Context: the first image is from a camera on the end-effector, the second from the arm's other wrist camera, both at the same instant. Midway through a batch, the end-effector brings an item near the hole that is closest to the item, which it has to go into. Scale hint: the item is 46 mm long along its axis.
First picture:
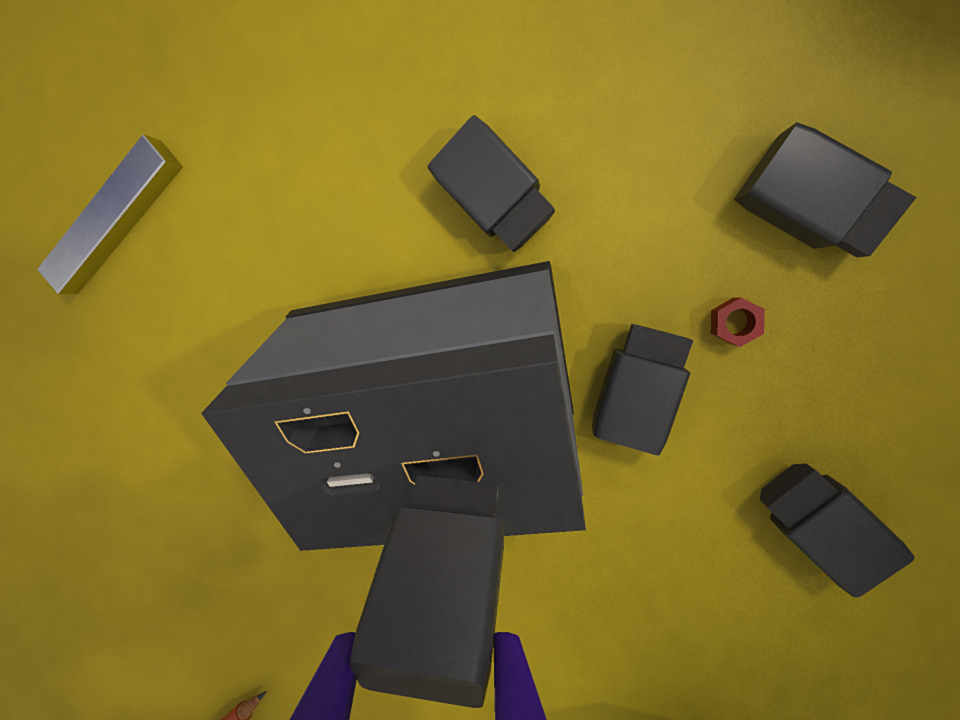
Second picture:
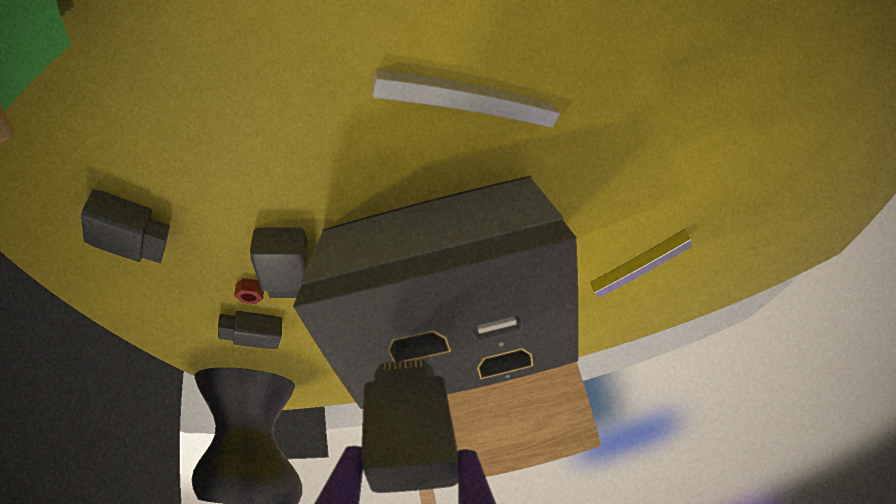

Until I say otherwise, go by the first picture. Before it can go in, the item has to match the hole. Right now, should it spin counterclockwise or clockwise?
counterclockwise
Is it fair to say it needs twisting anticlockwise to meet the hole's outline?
Yes
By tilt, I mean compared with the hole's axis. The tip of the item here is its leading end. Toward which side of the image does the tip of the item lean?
Right
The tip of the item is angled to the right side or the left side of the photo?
It is angled to the right side.
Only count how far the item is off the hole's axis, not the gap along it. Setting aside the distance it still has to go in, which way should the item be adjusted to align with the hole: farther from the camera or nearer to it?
Farther
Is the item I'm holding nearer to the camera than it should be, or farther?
It's nearer than it should be.
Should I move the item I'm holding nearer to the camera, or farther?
I should move it farther.
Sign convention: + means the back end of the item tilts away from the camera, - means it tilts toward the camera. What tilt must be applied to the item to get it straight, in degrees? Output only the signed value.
-6
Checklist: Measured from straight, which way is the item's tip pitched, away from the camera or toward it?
The tip is pitched 6° toward the camera.
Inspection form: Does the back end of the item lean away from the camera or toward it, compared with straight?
The back end leans 6° away from the camera.
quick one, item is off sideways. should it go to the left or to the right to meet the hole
to the left
